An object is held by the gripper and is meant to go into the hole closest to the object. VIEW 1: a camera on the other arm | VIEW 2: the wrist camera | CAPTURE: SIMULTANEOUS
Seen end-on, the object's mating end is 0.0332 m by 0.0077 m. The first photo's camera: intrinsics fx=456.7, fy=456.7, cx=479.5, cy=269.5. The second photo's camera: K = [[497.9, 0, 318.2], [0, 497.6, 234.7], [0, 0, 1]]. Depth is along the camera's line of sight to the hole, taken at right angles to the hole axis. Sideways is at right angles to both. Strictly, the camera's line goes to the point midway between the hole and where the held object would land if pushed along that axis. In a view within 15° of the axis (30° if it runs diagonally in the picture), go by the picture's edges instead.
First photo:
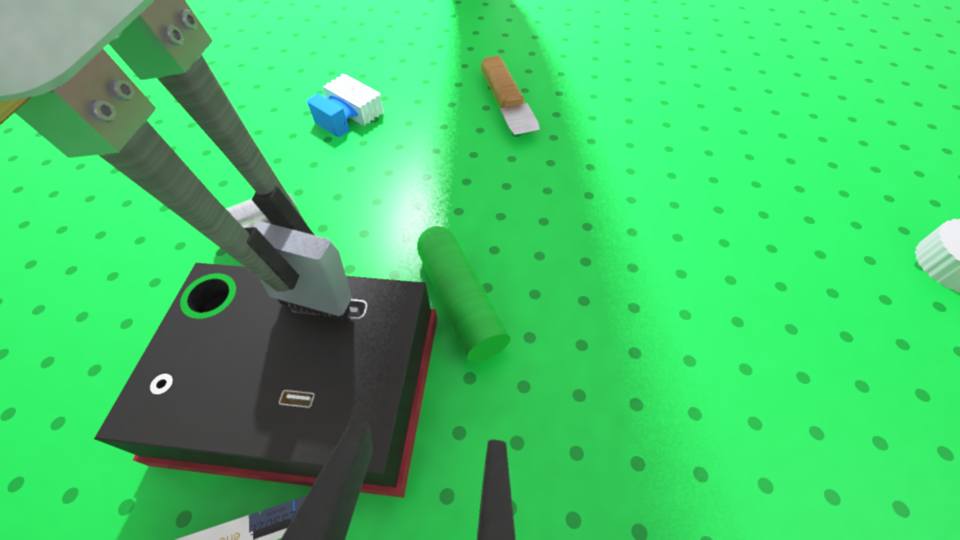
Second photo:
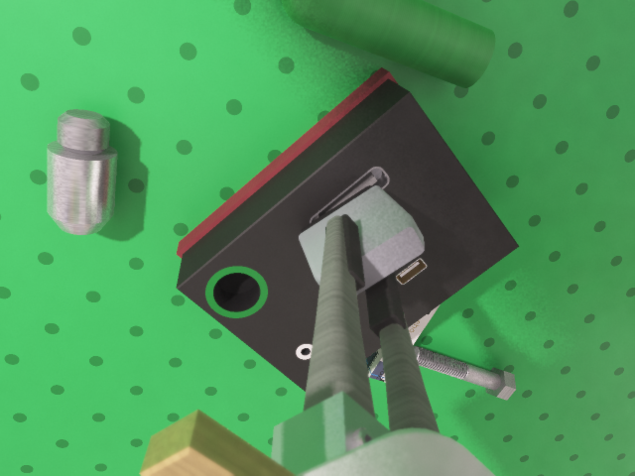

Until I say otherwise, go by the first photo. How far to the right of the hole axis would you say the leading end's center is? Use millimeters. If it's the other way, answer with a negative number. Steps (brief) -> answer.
Leading end at (314, 305), hole at (328, 306)
Gap along the axis ≈ 1.5 mm
Pushed straight in, it lands at (315, 307)
Its miss has a component of 11.8 px left
Scale that way ≈ 2.29 px/mm
Offset = 11.8 / 2.29 = 5.2 mm
Answer: -5.2

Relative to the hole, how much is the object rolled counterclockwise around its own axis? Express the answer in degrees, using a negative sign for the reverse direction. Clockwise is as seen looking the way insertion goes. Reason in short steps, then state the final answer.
Across its leading end, its midline runs from (281, 296) to (348, 315)
Matched to the hole, that would run from (278, 301) to (350, 310)
So it's rolled about 9° clockwise
Answer: -9

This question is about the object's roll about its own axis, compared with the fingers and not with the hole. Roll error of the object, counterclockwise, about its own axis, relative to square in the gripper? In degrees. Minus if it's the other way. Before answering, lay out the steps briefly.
Across its leading end, its midline runs from (281, 296) to (348, 315)
Square in the fingers, that would run from (278, 301) to (350, 310)
So it's rolled about 9° clockwise
Answer: -9

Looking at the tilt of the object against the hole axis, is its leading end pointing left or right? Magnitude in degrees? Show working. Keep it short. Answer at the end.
Leading end at (314, 305)
30 mm back along its center line: (298, 266)
If it were straight, that would be at (291, 268)
The difference has a component of 6.8 px right
At about 2.62 px/mm, that's 6.8 / 2.62 = 2.6 mm
Its back end leans asin(2.6 / 30) = 5° that way, so its leading end points left
Answer: left, 5°
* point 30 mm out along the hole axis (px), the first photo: (307, 269)
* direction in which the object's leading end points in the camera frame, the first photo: [-0.07, 0.60, 0.80]
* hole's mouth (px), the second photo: (349, 201)
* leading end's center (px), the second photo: (339, 214)
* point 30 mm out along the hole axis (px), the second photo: (367, 236)
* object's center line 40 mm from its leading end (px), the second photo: (368, 257)
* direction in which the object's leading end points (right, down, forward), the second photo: [-0.19, -0.37, 0.91]
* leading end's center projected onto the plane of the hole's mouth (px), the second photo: (339, 213)
